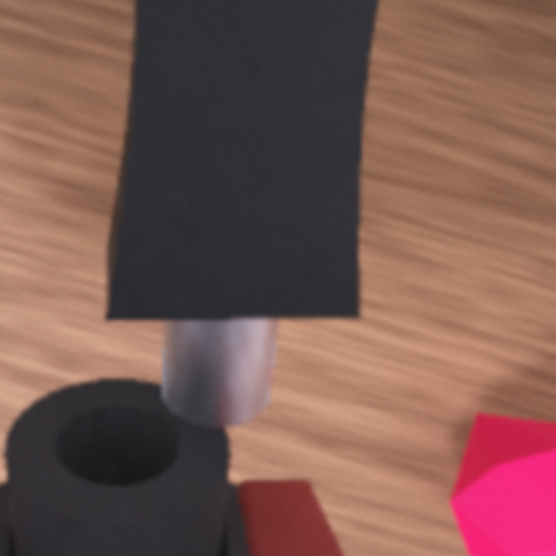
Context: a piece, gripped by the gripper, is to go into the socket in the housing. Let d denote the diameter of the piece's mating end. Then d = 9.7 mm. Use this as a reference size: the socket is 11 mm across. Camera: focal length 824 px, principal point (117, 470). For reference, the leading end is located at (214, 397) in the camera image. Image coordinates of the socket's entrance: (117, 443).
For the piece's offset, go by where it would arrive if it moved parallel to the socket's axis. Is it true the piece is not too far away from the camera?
No
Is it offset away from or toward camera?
Away
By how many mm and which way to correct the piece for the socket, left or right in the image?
8 mm left
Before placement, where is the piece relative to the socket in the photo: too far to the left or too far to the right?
It's too far to the right.
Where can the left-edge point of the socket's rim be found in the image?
(55, 440)
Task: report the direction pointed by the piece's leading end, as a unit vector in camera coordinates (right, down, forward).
[0.01, 0.76, 0.65]
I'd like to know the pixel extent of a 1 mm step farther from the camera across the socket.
7.3
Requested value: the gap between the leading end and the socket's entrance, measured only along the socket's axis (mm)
2
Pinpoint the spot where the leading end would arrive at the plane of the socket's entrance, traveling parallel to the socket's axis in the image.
(213, 413)
